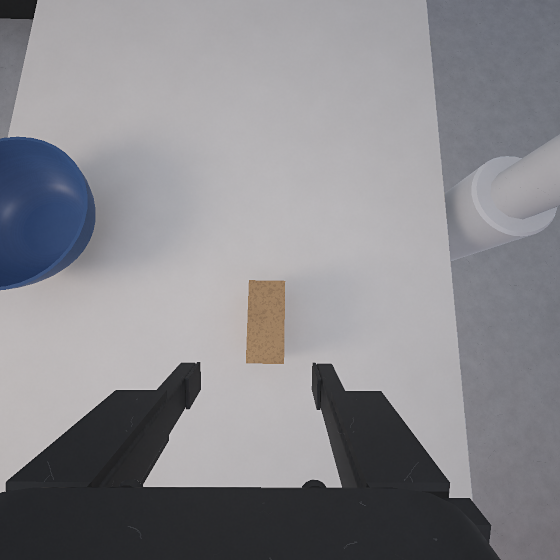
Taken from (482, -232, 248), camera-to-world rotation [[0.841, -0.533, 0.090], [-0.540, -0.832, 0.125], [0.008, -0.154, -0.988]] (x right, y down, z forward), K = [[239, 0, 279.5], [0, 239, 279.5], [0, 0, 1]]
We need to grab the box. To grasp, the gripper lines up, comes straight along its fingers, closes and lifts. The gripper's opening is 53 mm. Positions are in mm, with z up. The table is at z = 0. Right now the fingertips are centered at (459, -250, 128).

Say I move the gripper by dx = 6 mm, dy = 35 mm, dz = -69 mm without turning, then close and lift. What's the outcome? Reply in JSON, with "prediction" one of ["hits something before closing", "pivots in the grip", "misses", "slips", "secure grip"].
{"prediction": "misses"}
